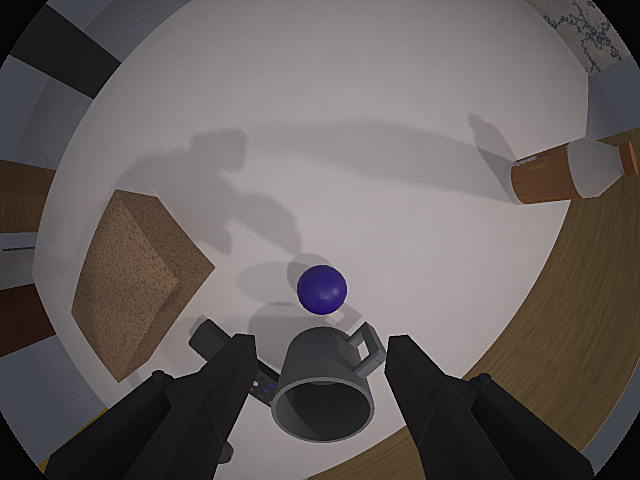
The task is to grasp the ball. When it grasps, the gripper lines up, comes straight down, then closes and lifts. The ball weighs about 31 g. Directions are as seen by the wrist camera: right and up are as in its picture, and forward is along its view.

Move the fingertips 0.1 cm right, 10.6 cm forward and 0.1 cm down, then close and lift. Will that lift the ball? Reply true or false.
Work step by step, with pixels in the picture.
Open fingertips: (288, 300) and (355, 300)
Their height above the table: 2.7 cm
Way in: clear.
The fingers overlap it by 1.9 cm from their tips.
Width at the pads: 4.4 cm
Once gripped, the pads press on it about 10° from head-on.
Weight: about 31 g
Center of mass: (321, 289), 0.9 cm horizontally from the middle of where it's gripped
The pads can hold that.
Answer: true
